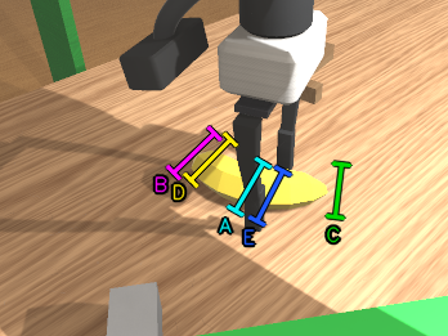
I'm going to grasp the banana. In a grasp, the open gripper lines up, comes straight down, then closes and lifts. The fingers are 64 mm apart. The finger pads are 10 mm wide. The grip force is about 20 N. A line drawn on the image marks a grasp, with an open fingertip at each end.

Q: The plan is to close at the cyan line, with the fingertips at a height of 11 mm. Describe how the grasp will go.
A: It's held firmly, and lifts cleanly.
